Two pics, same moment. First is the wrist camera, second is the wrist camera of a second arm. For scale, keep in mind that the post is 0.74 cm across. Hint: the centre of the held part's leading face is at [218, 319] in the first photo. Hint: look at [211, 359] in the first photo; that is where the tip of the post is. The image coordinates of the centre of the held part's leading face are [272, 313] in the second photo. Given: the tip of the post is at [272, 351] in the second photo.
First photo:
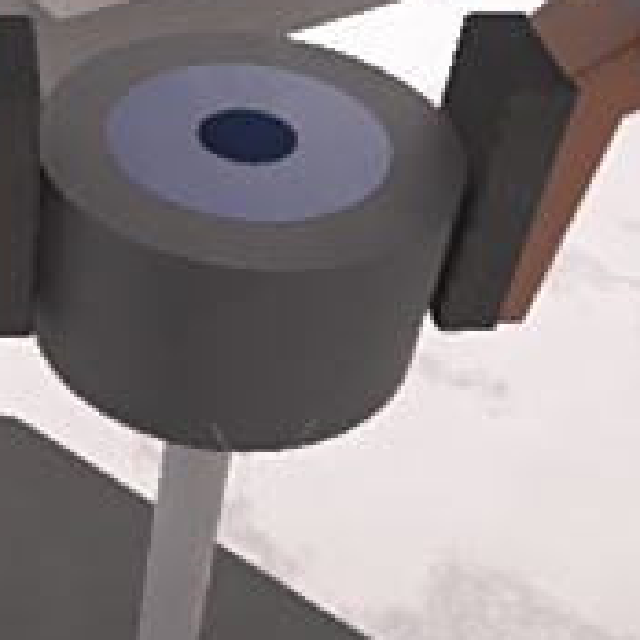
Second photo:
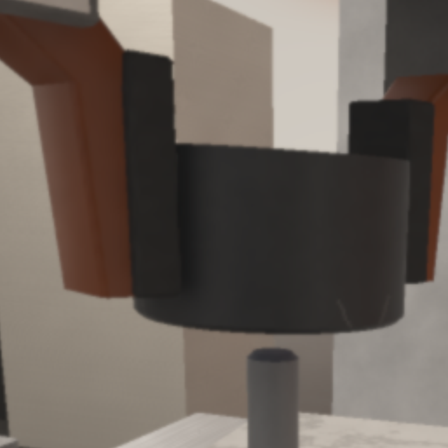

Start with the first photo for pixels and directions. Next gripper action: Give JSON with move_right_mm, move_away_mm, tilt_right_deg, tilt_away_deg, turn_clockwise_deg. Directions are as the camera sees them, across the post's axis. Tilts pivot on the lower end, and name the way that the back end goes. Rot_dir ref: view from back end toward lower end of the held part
{"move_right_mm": 0.0, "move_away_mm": 0.0, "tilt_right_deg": 0, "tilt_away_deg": 0, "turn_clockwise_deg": 0}
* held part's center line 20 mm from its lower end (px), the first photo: [245, 150]
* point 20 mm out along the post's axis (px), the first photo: [237, 199]
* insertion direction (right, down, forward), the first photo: [0.00, 0.74, 0.67]
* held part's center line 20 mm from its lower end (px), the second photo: [272, 165]
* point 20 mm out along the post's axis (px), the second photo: [272, 206]
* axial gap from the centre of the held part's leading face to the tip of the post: 5.4 mm
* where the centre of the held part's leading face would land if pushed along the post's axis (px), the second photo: [273, 351]
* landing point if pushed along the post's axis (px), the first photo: [211, 359]
